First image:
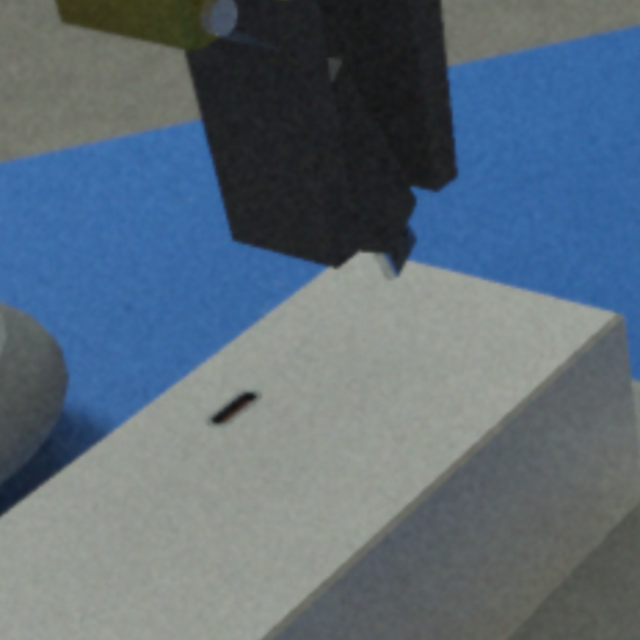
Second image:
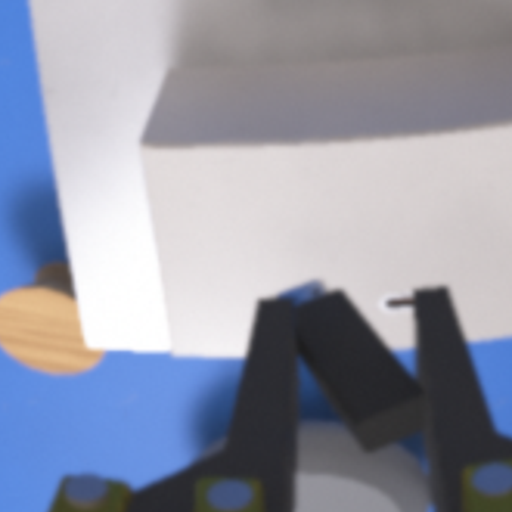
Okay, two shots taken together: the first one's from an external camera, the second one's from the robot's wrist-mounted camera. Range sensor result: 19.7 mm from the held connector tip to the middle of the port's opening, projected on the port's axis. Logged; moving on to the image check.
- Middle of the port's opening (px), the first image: (233, 408)
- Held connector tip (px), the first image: (401, 257)
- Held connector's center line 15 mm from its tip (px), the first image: (362, 188)
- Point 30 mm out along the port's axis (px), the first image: (194, 226)
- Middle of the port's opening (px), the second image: (407, 301)
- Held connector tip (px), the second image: (298, 290)
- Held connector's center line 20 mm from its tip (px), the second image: (349, 361)
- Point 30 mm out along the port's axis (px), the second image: (422, 408)
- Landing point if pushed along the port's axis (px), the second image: (300, 225)
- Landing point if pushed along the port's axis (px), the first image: (420, 375)
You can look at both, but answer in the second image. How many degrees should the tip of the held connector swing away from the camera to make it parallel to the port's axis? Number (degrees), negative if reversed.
0
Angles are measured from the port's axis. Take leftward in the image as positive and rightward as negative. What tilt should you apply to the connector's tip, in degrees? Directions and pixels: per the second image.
-22°
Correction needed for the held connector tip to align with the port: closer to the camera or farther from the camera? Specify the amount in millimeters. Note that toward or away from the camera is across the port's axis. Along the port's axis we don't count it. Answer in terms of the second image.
20 mm farther
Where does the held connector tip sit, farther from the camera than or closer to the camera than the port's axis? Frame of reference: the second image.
Closer
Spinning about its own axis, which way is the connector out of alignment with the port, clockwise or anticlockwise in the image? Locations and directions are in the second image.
It's out anticlockwise.
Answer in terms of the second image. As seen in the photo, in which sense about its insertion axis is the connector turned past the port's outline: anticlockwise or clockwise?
anticlockwise
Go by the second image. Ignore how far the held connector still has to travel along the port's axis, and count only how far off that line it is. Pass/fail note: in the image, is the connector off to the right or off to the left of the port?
Off to the left
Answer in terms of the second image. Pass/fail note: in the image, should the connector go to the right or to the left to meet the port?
To the right
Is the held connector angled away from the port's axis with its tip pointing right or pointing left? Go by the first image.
Right
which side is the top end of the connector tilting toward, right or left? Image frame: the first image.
left
